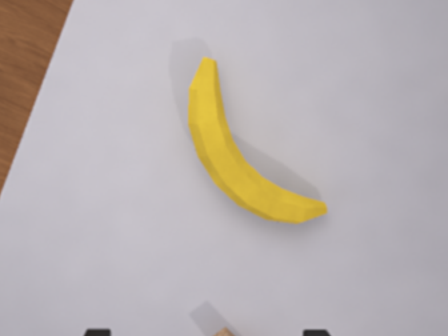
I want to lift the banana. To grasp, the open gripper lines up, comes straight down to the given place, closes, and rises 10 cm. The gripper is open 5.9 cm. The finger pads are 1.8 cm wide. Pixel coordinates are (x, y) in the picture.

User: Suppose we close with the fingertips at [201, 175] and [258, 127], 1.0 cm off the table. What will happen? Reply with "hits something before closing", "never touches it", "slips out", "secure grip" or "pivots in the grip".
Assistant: secure grip
